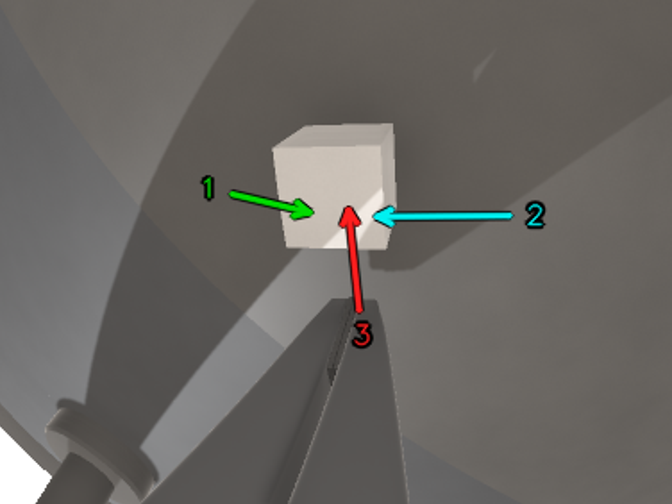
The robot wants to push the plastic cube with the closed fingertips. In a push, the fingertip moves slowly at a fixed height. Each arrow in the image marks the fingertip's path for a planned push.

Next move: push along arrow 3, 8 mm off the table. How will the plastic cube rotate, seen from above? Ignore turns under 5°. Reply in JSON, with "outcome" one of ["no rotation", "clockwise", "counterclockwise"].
{"outcome": "no rotation"}
